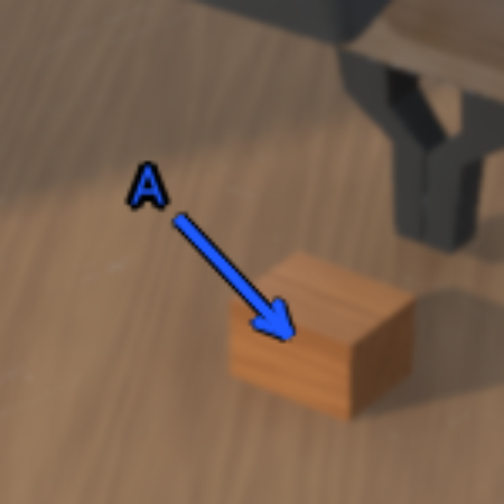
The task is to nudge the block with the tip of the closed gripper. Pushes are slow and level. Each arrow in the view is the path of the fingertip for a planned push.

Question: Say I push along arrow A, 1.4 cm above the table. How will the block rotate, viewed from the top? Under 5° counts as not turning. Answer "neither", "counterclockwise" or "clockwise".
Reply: counterclockwise
